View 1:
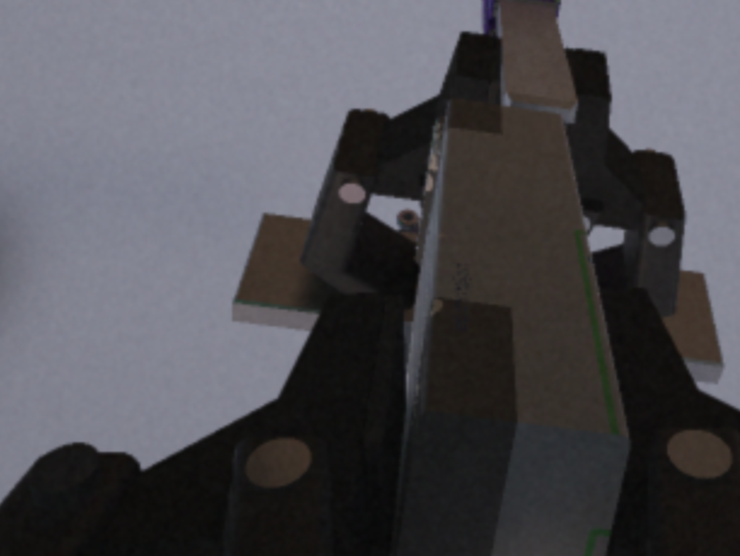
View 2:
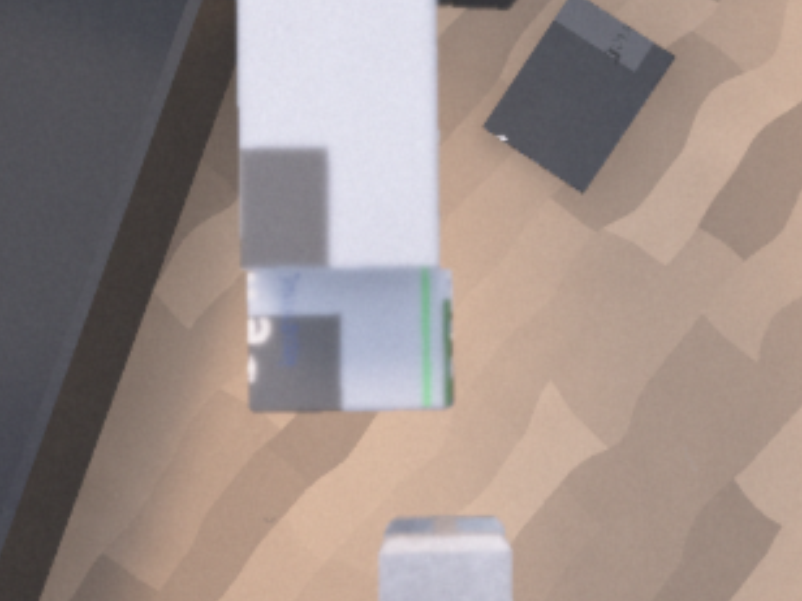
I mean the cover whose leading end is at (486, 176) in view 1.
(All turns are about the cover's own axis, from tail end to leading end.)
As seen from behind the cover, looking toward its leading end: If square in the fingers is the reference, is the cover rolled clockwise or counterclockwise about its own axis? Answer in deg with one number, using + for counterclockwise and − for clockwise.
-9.7
